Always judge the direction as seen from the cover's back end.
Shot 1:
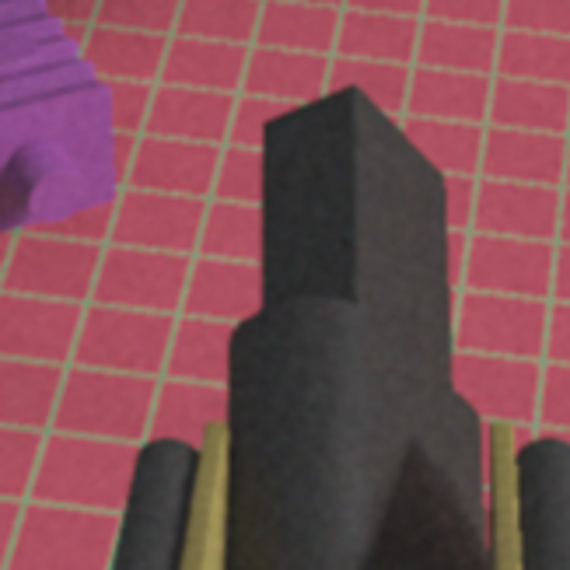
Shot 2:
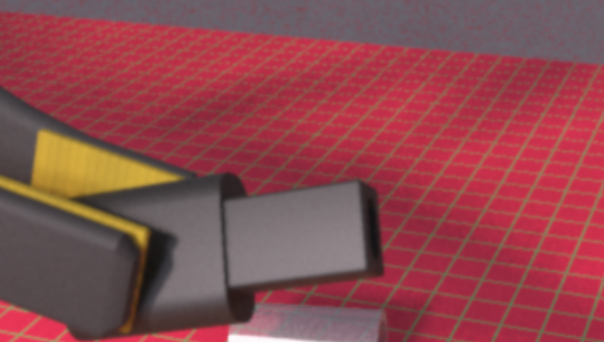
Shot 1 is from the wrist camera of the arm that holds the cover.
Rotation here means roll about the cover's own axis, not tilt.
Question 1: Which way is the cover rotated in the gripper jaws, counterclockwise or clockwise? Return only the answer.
Counterclockwise
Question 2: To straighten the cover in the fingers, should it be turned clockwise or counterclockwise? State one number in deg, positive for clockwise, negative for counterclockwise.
31
